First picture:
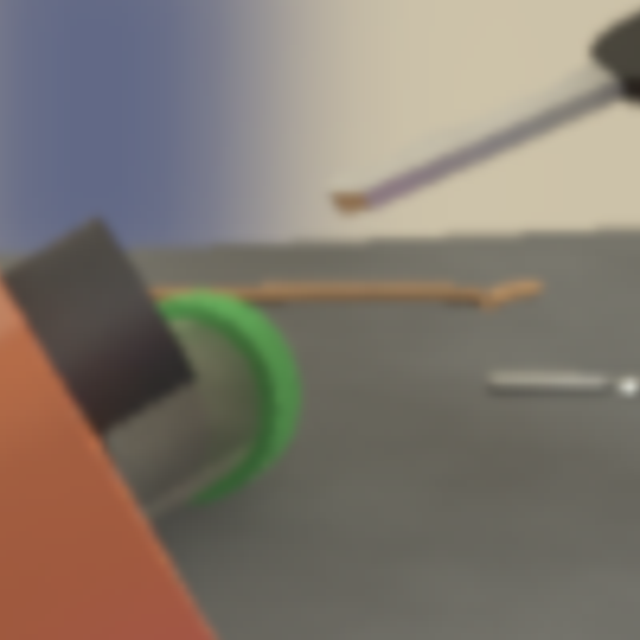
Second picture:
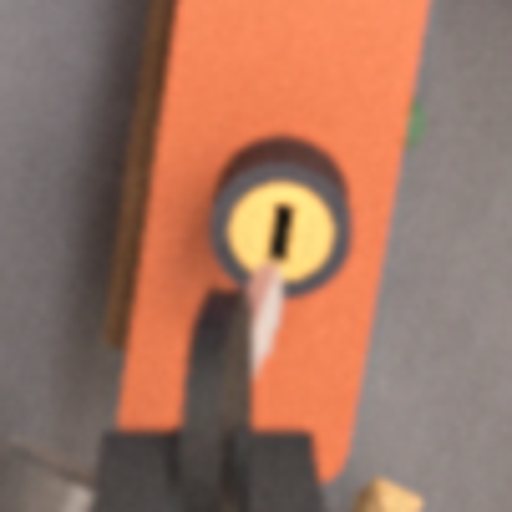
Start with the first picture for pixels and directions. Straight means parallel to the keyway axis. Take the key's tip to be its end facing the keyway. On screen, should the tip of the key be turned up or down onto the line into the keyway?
down

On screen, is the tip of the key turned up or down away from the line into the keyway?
up

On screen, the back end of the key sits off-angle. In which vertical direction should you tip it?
Up

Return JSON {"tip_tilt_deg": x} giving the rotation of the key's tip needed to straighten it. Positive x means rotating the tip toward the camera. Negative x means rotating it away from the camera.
{"tip_tilt_deg": 6}

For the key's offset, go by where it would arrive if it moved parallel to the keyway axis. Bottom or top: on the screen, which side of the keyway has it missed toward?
bottom

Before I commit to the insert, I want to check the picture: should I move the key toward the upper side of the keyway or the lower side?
Move it toward the upper side in the picture.
